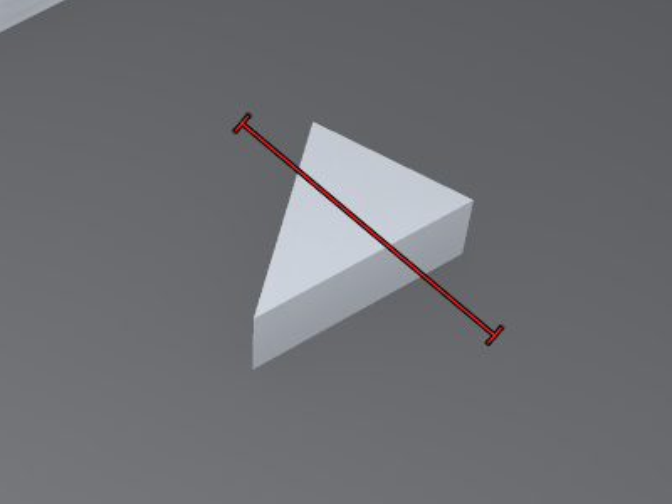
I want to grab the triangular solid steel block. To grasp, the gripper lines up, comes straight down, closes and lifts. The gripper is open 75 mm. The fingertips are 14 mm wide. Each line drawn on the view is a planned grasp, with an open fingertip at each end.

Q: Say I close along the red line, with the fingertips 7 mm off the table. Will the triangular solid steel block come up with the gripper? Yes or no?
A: Yes
